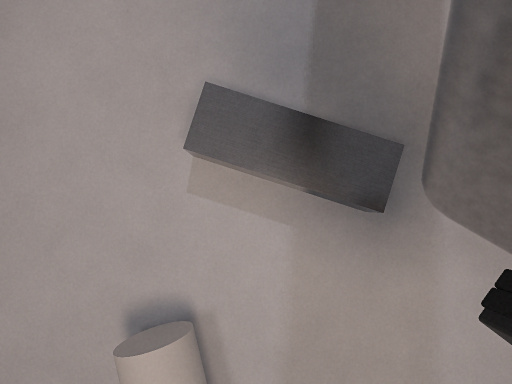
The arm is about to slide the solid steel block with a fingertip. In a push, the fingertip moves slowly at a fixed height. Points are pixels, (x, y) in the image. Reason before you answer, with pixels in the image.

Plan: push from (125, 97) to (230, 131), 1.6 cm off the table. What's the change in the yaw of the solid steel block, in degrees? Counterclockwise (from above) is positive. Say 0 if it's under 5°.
Center of mass: (290, 151)
The line of the push goes through the center of mass.
That leaves almost no lever to turn it.
Answer: 0
